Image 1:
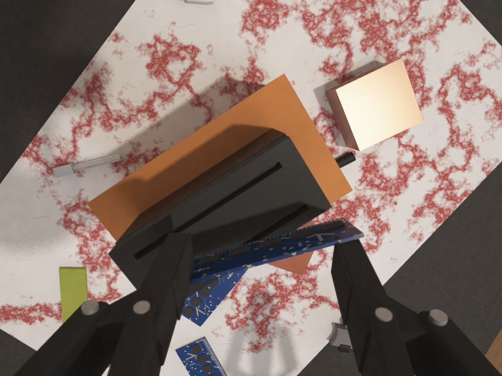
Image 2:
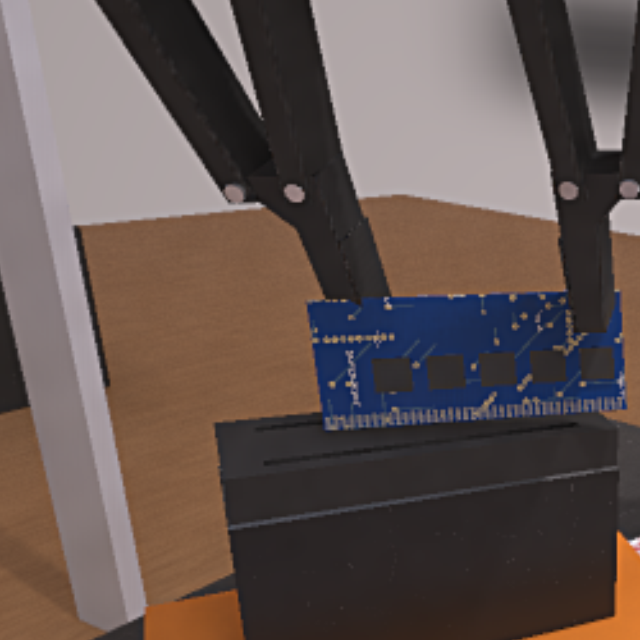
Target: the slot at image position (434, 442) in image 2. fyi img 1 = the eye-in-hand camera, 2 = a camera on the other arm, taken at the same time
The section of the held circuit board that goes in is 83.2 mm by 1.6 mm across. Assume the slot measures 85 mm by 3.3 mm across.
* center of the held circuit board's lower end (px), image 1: (259, 241)
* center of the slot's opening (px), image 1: (235, 252)
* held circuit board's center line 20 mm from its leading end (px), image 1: (258, 252)
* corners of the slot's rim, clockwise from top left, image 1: (163, 293), (305, 204), (308, 209), (167, 298)
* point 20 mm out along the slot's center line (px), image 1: (236, 269)
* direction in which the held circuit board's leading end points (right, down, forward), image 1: [0.04, -0.09, 1.00]
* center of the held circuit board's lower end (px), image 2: (482, 419)
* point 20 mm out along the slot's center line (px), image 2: (430, 375)
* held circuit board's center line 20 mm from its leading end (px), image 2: (475, 351)
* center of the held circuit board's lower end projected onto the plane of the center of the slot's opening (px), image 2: (482, 436)
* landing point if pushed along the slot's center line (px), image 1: (258, 237)

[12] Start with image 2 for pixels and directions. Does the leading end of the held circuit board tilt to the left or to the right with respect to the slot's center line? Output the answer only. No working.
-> right

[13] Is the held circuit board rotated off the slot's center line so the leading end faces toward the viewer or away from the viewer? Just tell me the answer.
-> toward

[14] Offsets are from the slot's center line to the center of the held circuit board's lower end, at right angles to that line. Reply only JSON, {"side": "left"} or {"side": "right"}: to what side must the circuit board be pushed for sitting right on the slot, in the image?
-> {"side": "left"}

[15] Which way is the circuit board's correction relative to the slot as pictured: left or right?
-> Left

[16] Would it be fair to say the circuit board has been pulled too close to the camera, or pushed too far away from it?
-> pushed

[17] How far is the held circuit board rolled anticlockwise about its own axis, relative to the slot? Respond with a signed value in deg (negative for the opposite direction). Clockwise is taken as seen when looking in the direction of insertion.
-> -16.6

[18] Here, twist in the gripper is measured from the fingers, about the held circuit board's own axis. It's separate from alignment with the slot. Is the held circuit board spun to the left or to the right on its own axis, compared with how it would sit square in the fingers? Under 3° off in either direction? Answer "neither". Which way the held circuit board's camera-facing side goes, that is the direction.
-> right

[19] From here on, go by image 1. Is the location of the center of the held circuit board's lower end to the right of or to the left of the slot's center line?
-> right

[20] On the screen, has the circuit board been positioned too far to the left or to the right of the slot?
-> It has been positioned too far to the right.
